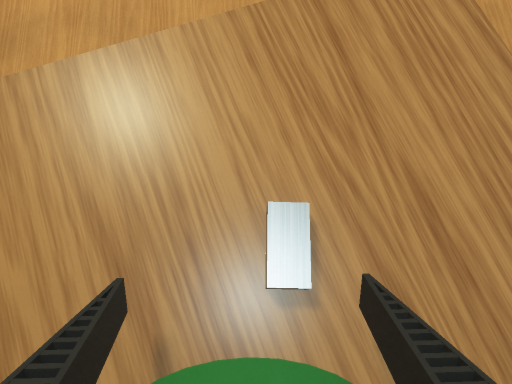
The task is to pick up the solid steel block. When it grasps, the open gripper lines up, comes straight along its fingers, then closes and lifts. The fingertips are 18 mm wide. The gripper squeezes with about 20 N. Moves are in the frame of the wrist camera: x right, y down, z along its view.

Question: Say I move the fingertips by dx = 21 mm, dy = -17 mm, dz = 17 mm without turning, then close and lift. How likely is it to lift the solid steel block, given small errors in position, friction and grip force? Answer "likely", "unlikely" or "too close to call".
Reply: unlikely

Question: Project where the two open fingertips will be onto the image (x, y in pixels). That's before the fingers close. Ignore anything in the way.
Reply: [181, 251] and [393, 248]

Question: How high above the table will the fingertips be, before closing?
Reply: 22 mm
